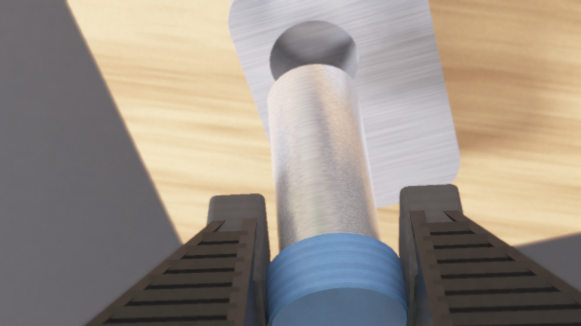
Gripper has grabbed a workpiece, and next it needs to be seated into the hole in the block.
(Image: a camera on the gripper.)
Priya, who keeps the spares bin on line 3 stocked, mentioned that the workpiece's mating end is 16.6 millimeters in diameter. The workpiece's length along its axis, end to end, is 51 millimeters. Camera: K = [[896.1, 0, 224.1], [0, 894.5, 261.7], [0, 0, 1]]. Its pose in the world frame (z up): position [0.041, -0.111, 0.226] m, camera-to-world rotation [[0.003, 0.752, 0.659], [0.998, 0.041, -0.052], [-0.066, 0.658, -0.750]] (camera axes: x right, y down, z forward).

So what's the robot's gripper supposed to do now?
Tilt the workpiece's tail end 4° to the left and 12° toward the viewer, pivoting on its leading end. Move the workpiece 1 mm toward the viewer. Then guide it straight in.
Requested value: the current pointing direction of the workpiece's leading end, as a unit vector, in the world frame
[-0.21, -0.09, -0.97]
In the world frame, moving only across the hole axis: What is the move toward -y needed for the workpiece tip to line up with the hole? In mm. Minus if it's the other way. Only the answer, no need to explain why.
0
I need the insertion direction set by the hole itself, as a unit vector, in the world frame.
[0.00, 0.00, -1.00]
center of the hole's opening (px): [313, 61]
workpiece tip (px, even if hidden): [311, 91]
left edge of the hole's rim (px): [269, 63]
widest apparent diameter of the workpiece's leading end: 68 px
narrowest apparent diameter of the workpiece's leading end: 50 px
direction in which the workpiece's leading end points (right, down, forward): [-0.02, -0.80, 0.60]
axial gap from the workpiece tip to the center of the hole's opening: 9 mm
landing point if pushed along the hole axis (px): [311, 67]
